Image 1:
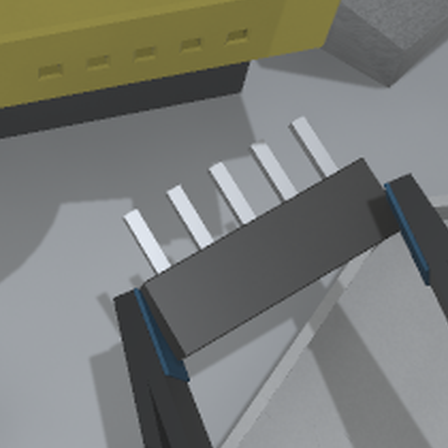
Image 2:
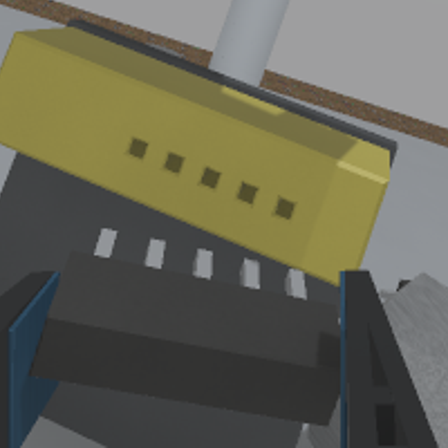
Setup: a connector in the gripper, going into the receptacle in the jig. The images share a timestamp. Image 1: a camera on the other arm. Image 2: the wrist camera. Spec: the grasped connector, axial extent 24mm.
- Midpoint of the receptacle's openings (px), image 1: (145, 54)
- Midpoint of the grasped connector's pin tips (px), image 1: (214, 166)
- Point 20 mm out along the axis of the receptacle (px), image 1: (176, 160)
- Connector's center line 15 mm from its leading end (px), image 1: (263, 246)
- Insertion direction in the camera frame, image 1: [-0.21, -0.87, 0.44]
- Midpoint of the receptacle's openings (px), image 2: (209, 178)
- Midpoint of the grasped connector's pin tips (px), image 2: (203, 256)
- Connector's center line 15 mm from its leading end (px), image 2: (198, 324)
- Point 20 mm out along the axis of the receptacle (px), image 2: (177, 210)
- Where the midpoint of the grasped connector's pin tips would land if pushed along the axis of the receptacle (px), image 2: (231, 218)
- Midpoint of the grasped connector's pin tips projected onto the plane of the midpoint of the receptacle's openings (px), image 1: (182, 63)
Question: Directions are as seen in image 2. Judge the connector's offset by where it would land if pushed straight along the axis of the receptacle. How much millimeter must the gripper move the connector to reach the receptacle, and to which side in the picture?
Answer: 4.6 mm to the left
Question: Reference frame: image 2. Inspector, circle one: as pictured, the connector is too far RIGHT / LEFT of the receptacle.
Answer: Right
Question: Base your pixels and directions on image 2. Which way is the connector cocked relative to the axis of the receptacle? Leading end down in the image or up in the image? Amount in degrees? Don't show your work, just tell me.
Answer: 16 degrees up
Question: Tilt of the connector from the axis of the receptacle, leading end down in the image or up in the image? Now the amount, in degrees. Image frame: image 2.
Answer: 16 degrees up
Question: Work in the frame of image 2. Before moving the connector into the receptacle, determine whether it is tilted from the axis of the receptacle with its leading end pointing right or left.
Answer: Left
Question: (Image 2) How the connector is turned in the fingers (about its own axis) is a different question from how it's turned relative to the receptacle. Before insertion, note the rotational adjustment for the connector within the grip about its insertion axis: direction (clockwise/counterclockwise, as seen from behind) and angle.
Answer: Counterclockwise, 19°
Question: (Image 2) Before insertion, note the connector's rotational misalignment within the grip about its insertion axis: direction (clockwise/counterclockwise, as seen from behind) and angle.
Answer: Clockwise, 19°
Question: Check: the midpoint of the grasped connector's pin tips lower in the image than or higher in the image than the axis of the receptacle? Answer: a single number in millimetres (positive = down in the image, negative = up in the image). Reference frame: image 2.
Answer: 7.3
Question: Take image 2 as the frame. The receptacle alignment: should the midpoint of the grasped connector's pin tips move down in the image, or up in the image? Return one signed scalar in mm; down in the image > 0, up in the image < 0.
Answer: -7.3
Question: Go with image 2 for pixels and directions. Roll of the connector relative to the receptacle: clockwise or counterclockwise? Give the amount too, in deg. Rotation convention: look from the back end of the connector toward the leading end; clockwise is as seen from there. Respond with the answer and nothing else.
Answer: 1 degree counterclockwise
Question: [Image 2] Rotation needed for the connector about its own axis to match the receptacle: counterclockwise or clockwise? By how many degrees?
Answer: 1 degree clockwise
